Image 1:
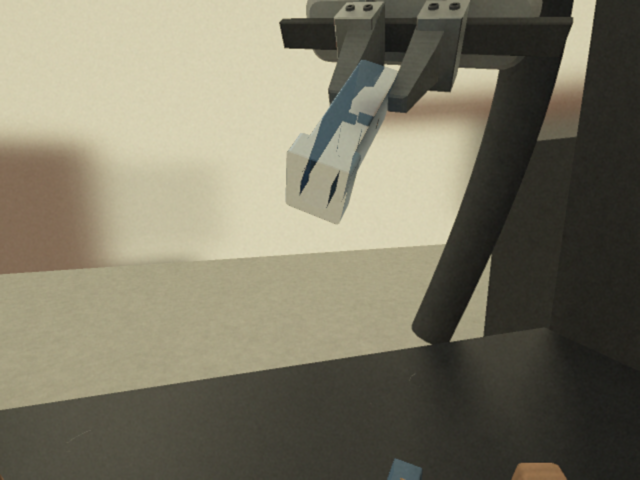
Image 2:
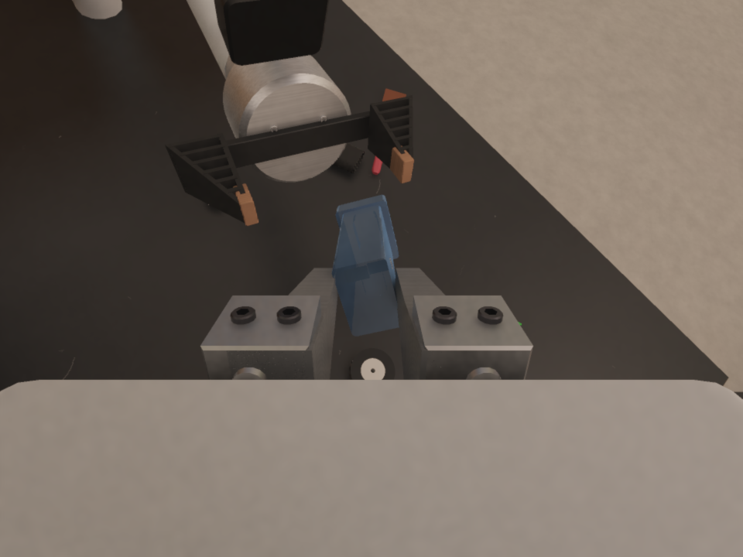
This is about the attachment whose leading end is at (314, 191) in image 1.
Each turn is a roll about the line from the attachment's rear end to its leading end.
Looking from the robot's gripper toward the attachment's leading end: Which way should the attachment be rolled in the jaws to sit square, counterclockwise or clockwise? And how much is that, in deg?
Clockwise, 14°
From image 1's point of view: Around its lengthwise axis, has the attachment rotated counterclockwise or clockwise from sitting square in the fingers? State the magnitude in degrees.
Clockwise, 14°
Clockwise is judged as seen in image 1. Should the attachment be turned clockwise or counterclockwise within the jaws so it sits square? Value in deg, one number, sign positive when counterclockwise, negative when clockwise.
14
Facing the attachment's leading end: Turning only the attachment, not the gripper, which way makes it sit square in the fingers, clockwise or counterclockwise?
Counterclockwise
